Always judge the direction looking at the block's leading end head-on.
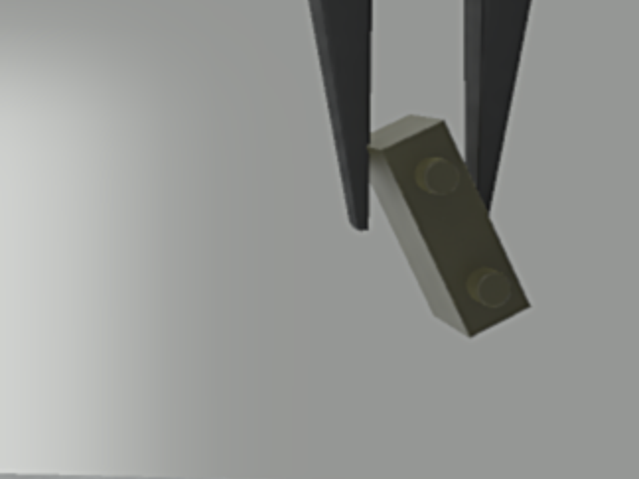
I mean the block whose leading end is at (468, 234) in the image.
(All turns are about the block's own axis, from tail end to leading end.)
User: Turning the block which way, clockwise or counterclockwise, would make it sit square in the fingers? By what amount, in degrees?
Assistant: Clockwise, 25.5°

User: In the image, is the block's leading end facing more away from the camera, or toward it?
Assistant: Toward
